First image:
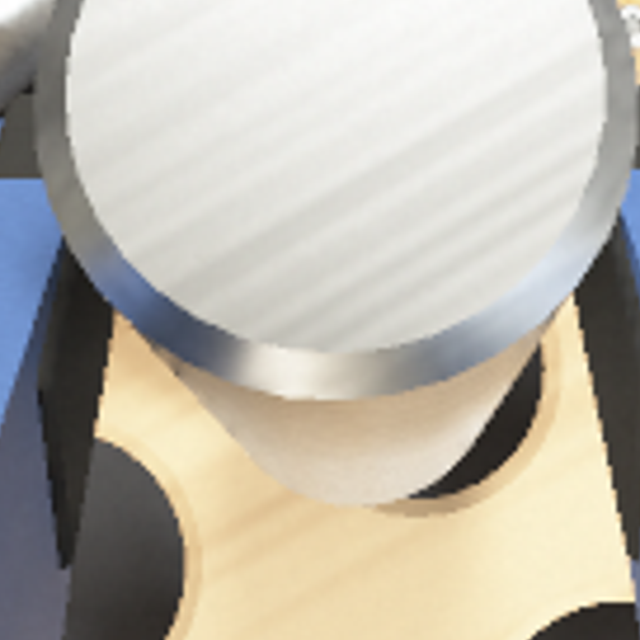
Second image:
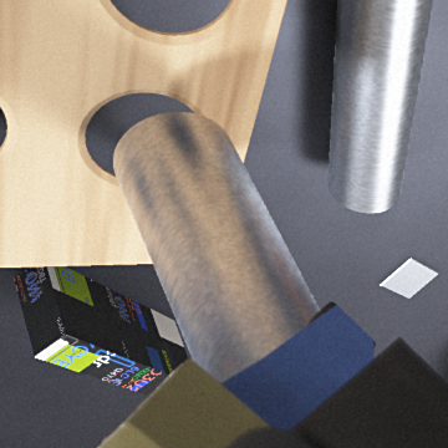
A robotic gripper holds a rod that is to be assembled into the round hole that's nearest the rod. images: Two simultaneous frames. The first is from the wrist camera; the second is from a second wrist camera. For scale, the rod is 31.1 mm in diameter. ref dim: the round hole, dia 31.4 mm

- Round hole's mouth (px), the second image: [148, 142]
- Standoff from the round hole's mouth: 13.4 mm
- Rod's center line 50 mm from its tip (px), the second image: [237, 290]
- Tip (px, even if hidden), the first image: [355, 363]
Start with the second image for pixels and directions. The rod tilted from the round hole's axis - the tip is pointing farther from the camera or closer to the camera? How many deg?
0 deg
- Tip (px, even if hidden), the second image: [173, 155]
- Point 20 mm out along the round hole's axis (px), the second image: [167, 191]
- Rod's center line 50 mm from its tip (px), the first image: [350, 287]
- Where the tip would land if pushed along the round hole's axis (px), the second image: [160, 123]
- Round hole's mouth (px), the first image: [415, 363]
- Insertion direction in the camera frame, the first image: [0.00, 0.29, 0.96]
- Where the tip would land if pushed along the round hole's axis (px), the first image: [354, 374]
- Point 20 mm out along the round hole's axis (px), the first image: [423, 344]
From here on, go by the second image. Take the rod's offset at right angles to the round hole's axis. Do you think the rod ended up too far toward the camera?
Yes
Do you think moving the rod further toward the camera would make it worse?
Yes
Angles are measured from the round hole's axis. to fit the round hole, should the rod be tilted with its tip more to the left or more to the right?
right
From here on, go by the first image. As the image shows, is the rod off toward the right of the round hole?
No
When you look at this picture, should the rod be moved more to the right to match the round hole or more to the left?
right
